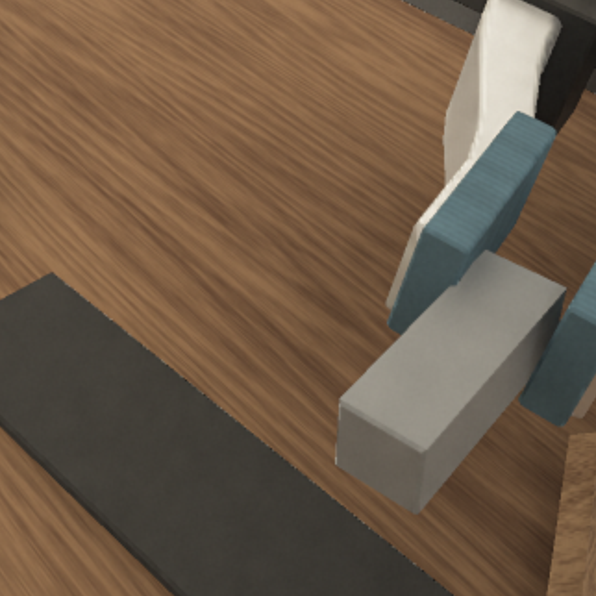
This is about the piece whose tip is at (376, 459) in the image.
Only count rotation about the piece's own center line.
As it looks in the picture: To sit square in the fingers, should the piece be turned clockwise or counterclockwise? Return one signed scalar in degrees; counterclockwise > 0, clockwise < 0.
-10.9
